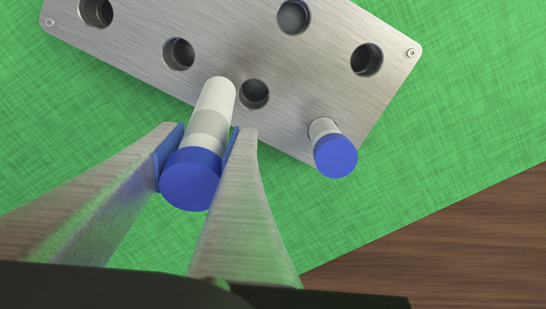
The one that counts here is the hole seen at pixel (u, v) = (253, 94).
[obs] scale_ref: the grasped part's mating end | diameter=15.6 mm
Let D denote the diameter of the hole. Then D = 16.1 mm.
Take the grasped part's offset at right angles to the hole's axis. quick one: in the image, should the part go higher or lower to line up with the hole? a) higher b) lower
b

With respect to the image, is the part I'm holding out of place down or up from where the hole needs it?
up

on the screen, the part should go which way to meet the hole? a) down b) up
a

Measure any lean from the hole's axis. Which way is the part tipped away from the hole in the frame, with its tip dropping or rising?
rising

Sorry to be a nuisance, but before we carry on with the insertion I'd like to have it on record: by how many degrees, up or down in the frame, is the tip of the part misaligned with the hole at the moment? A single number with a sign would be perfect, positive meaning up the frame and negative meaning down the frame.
+13°

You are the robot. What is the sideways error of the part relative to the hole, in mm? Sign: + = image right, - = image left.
-15.4 mm
